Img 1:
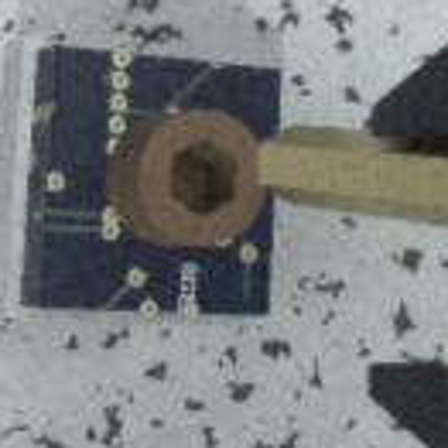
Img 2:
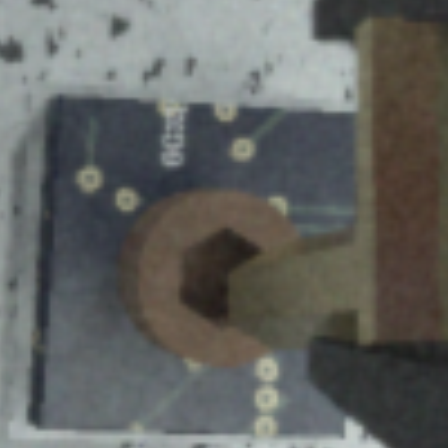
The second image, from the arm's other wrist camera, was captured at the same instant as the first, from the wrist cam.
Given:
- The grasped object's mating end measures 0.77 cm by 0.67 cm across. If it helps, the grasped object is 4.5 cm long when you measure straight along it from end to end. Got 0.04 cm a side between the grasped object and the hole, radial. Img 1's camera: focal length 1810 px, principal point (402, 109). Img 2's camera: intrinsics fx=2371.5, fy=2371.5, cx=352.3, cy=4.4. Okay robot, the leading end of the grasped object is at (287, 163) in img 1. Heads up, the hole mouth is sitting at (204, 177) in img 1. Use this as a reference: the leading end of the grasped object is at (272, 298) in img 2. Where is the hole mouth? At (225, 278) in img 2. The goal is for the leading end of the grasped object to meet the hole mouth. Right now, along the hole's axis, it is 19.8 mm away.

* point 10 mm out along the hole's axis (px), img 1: (241, 174)
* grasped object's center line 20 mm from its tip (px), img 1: (387, 174)
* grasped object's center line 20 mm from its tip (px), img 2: (334, 288)
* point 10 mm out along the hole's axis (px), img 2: (251, 282)
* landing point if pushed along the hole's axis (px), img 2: (218, 288)
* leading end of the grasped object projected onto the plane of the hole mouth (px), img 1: (209, 169)

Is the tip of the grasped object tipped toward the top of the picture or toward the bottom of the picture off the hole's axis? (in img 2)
down

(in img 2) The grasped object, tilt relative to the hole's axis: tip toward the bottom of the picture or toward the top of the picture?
down

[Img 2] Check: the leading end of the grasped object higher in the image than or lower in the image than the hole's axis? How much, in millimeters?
lower, 0.8 mm

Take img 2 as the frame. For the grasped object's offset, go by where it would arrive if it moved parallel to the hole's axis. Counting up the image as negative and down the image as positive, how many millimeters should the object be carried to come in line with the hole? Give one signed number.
-0.8 mm

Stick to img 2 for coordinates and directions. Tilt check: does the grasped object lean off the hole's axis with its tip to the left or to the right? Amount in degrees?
right, 1 degree

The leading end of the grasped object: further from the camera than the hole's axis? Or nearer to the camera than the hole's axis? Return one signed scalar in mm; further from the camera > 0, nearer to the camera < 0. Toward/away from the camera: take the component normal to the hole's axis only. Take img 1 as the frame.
+0.6

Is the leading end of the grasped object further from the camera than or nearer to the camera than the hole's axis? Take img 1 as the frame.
further
